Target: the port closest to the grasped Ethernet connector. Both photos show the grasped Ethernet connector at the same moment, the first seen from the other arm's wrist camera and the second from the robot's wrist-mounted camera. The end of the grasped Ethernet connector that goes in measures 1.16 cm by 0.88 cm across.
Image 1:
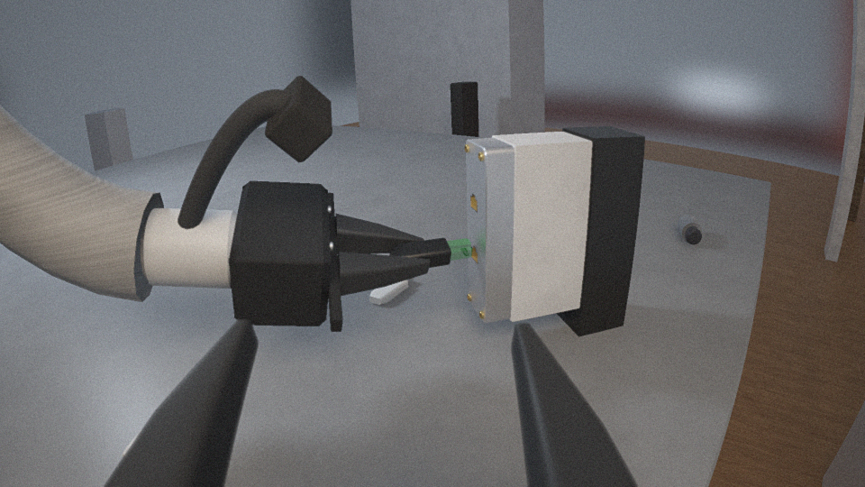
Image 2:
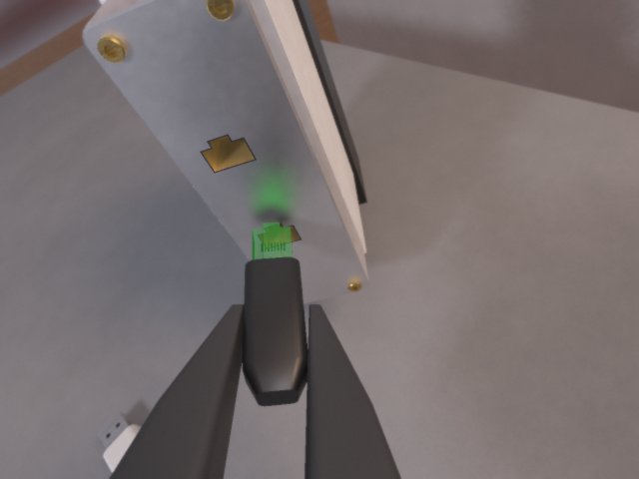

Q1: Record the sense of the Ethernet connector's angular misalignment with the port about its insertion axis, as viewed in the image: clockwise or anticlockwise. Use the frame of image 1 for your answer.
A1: clockwise

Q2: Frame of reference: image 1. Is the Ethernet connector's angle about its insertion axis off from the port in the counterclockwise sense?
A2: No.

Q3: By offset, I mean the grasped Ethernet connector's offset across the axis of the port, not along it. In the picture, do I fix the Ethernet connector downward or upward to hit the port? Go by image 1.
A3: Fix it downward in the picture.

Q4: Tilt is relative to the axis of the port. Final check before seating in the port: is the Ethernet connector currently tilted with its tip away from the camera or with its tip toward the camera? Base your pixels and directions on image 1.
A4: It is tilted with its tip 3° away from the camera.

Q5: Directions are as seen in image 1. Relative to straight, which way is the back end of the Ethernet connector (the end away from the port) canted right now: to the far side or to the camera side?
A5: Camera side

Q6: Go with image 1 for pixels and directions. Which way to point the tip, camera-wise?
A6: Toward the camera.

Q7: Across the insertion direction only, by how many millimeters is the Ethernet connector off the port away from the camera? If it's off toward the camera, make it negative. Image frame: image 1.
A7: -2.3 mm

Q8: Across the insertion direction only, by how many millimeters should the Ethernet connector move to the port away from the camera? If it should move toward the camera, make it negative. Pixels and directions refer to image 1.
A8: +2.3 mm

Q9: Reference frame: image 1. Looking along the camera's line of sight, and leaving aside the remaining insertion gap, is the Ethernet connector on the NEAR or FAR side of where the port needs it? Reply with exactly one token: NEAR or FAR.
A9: NEAR
